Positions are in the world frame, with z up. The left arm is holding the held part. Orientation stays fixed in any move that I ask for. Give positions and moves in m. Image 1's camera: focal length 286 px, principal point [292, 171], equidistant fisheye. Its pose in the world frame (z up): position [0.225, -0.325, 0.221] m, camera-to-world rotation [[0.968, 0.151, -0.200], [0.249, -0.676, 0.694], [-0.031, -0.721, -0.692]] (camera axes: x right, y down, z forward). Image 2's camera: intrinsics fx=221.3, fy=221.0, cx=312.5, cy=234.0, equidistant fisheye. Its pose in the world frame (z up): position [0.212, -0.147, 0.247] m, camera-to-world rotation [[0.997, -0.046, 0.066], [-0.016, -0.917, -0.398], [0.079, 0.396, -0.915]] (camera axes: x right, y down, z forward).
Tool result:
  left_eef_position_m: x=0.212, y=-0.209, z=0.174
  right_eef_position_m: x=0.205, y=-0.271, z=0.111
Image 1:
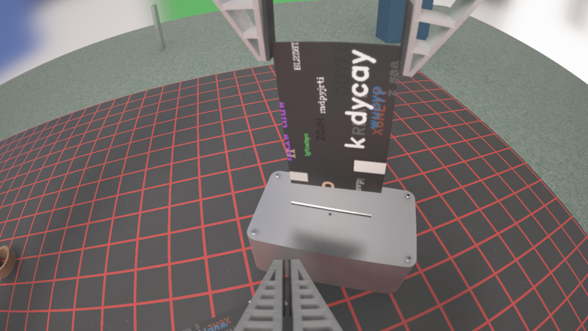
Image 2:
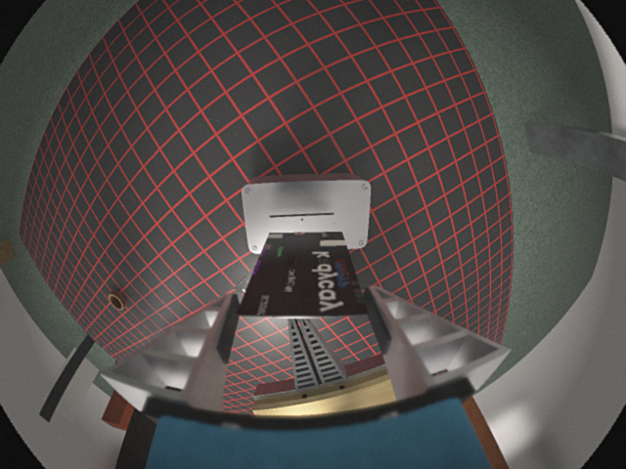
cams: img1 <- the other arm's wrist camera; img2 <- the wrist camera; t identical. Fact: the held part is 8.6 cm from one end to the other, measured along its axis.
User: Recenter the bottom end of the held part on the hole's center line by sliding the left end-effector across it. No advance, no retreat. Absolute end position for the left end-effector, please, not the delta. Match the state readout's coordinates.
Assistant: x=0.210, y=-0.204, z=0.174
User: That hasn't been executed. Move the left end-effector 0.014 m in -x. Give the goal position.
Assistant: x=0.198, y=-0.209, z=0.174
